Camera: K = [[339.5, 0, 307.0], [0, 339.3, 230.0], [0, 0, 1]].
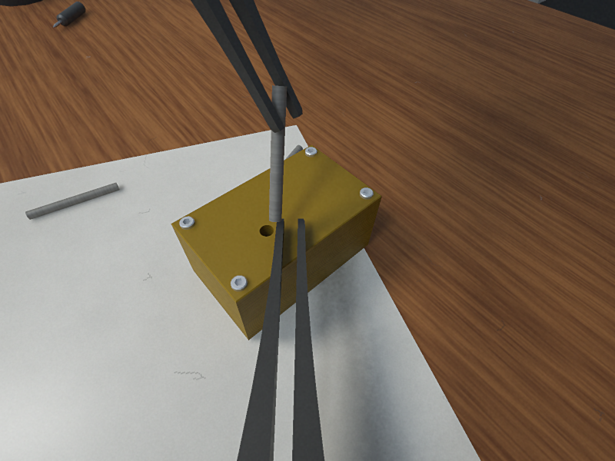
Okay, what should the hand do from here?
Tilt the gripped pin's top 7° left and 29° toward the camera, pivoting on its bottom. Move the gripped pin 4 mm left and 3 mm away from the camera. Then slide it straight in.
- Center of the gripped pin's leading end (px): x=275, y=219
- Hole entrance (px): x=266, y=230
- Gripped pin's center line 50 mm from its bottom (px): x=279, y=89
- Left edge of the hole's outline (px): x=259, y=231
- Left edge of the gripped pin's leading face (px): x=268, y=219
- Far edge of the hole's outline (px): x=266, y=225
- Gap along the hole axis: 11 mm
